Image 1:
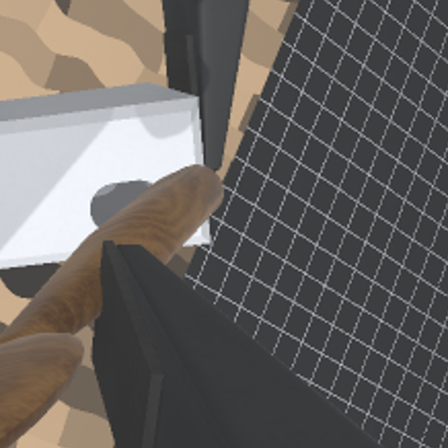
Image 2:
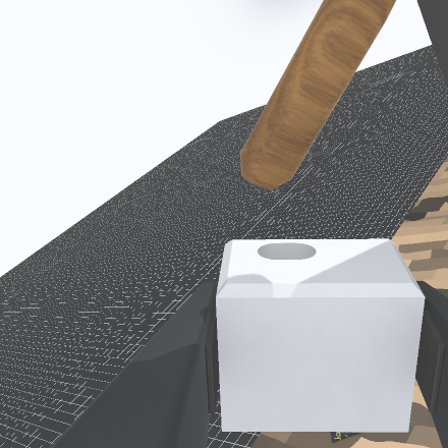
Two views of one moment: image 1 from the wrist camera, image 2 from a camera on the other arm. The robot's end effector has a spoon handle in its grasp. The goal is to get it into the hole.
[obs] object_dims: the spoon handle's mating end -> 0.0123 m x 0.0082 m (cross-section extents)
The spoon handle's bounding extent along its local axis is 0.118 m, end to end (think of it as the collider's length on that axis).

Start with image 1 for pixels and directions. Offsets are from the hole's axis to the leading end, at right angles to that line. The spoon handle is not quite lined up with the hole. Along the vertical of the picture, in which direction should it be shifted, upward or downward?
Downward
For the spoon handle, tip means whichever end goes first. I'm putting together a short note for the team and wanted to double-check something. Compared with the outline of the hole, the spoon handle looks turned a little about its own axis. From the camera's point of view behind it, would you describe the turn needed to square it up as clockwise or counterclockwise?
Clockwise
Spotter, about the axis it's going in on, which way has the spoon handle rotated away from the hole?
Counterclockwise
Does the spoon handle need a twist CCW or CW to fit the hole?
It needs a 23.6° twist CW.
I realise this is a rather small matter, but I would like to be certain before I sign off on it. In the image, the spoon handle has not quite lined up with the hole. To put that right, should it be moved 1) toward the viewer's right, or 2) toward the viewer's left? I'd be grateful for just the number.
2
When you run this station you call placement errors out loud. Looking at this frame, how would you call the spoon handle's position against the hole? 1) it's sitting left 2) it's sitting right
2
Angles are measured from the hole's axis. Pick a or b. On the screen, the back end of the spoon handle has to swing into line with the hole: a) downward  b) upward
b
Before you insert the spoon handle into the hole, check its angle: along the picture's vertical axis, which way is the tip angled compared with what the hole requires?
Up
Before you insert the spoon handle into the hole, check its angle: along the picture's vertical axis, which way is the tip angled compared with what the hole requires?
Up
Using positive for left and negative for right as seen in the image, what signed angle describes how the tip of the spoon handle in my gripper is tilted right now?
-29.2°
